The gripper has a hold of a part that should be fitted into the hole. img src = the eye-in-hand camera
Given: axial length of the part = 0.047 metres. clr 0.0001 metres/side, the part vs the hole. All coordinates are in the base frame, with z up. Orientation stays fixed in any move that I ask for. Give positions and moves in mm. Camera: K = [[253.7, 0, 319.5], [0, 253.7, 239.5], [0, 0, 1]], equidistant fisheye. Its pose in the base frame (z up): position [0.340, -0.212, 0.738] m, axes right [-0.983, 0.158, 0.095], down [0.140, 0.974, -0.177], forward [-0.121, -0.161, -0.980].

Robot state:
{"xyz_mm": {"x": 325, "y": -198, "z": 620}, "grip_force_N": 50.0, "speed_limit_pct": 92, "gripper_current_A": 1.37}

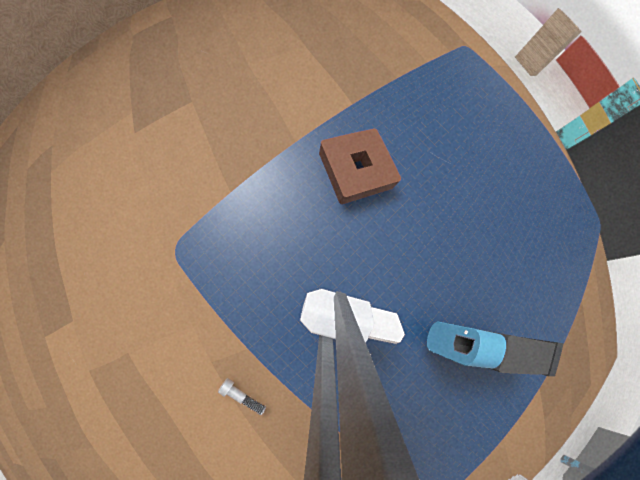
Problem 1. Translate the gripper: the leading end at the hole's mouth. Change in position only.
{"x": -37, "y": 19, "z": 1}
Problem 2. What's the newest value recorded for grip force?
50.0 N
